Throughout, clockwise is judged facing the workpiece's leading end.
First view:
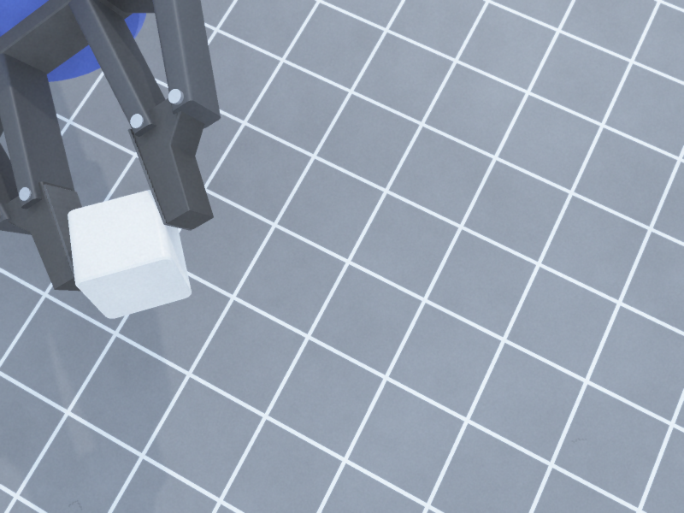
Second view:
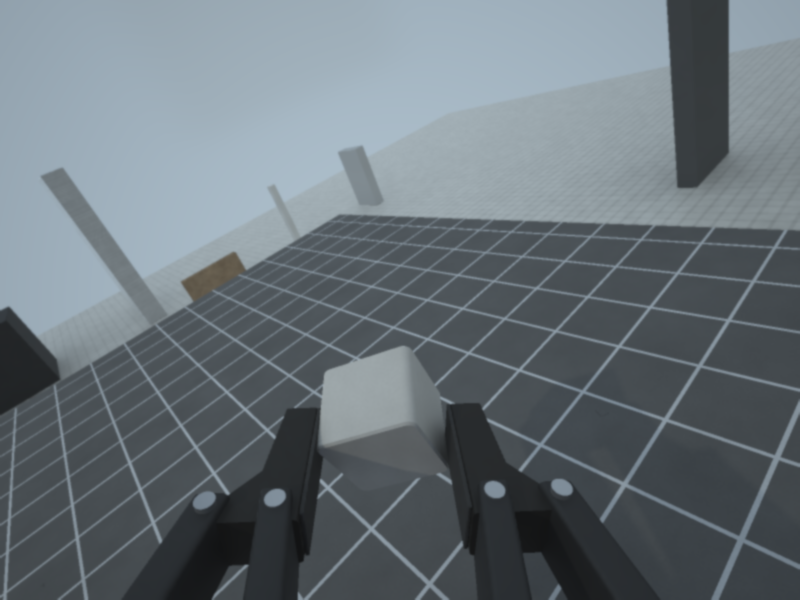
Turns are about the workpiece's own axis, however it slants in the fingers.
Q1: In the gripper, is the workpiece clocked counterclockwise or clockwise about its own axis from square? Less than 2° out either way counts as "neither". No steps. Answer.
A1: clockwise
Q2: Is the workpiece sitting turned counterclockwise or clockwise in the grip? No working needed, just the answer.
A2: clockwise
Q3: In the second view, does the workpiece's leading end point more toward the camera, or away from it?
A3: away
